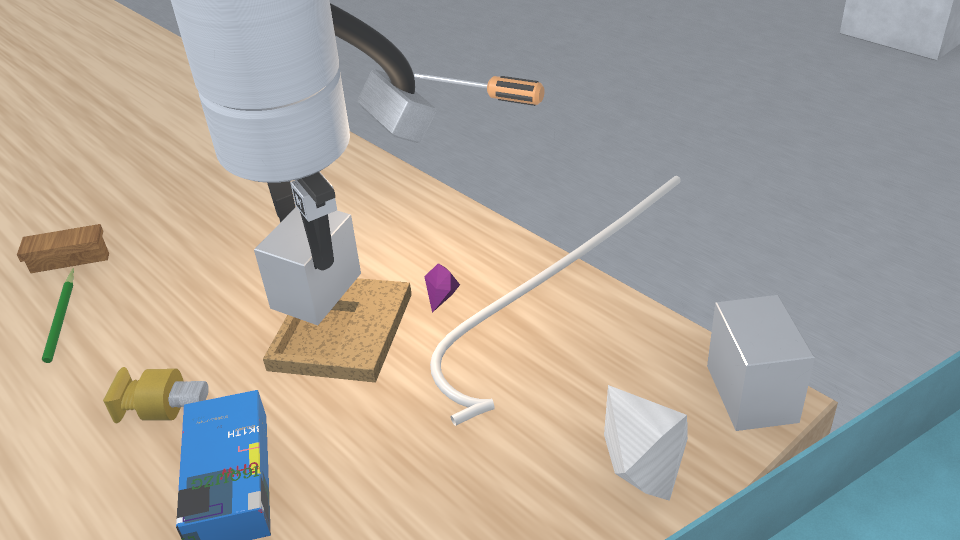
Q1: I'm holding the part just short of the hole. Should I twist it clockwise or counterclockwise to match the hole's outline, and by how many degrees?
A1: Counterclockwise, 14 degrees.
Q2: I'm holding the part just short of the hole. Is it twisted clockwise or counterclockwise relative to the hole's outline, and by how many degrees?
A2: Clockwise, 14 degrees.
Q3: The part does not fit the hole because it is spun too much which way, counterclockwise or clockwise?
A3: clockwise
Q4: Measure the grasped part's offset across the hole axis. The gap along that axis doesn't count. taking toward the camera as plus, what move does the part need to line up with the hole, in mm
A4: +18.9 mm
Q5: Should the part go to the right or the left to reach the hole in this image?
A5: The left
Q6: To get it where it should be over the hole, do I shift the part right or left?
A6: left
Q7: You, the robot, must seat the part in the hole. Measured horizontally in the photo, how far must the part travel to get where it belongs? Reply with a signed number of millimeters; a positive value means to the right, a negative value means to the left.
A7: -4.4 mm
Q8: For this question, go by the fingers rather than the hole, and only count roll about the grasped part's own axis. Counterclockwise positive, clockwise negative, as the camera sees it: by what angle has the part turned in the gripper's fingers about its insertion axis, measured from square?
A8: 31°
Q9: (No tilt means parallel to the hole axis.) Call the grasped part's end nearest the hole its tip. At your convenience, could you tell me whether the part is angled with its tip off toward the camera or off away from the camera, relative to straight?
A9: Away
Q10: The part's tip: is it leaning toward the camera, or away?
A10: away
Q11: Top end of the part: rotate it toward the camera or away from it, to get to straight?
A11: Away
